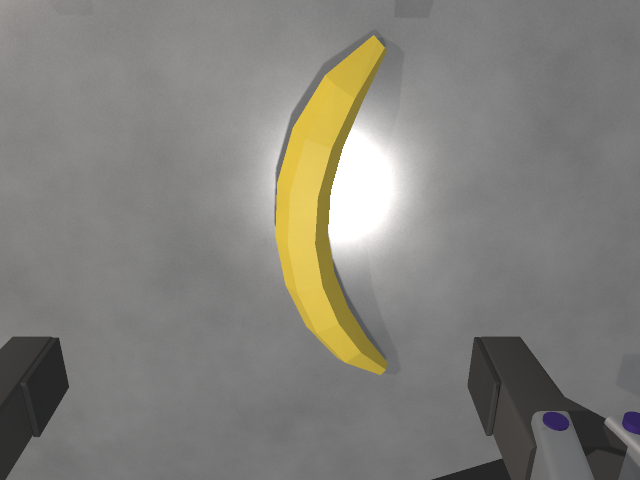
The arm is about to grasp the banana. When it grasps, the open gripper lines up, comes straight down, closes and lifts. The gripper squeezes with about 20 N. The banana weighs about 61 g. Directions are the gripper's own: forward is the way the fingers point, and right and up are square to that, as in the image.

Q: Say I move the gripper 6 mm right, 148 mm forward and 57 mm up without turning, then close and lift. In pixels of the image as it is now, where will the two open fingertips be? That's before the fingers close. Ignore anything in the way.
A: [188, 46] and [413, 48]

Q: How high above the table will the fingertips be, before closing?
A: 12 mm

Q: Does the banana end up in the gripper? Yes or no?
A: No

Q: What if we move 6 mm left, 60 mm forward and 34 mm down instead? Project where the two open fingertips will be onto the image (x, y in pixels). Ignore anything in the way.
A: [128, 340] and [399, 340]

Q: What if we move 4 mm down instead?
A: [66, 375] and [467, 374]

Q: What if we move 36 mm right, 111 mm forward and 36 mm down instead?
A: [259, 277] and [479, 278]

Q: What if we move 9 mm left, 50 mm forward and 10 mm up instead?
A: [91, 238] and [404, 238]
